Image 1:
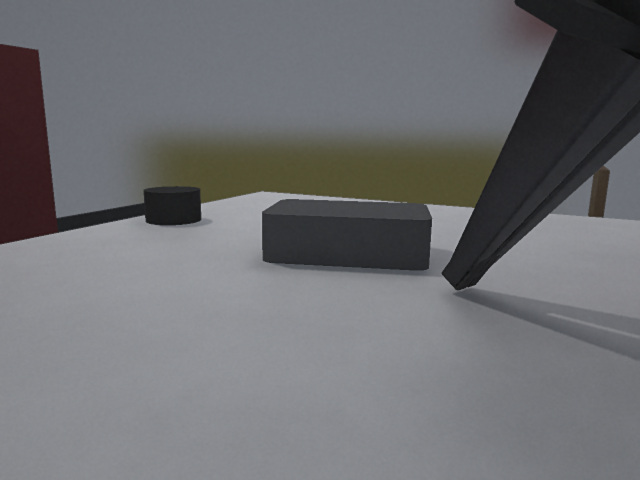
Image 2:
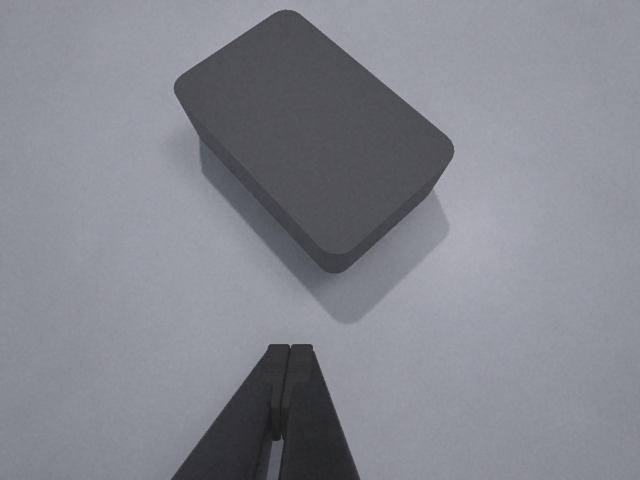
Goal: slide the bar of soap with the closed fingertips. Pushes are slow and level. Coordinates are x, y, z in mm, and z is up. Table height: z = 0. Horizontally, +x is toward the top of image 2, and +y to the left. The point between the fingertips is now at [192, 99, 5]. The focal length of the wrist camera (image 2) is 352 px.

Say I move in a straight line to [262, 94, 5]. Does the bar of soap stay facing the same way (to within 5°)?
No.
